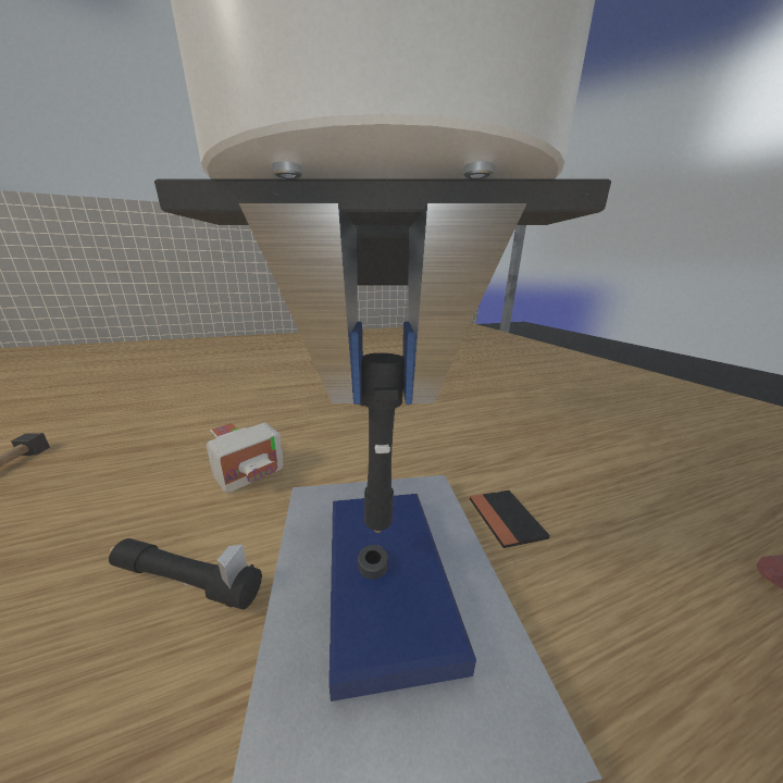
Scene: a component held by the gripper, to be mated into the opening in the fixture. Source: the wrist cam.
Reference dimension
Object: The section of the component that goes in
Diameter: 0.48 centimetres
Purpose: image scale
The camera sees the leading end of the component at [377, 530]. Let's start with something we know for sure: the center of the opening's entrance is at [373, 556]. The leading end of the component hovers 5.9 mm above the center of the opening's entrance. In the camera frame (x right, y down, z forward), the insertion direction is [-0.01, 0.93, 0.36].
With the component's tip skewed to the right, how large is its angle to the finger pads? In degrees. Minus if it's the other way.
-2

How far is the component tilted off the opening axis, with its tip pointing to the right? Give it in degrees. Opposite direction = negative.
-1

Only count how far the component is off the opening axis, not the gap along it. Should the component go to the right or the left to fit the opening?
It should go to the left.

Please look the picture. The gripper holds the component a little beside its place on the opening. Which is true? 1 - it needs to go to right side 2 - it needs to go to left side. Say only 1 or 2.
2

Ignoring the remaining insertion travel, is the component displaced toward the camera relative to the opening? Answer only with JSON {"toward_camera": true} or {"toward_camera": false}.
{"toward_camera": false}

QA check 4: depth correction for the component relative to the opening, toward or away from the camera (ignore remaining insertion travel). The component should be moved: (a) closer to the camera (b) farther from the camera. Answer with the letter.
a

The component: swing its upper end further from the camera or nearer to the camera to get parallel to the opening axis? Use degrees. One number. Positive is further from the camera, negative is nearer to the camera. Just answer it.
-1
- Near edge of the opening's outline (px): [373, 563]
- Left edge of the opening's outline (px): [365, 556]
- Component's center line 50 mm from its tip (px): [381, 405]
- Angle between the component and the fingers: 3°
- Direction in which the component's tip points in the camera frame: [-0.03, 0.94, 0.34]
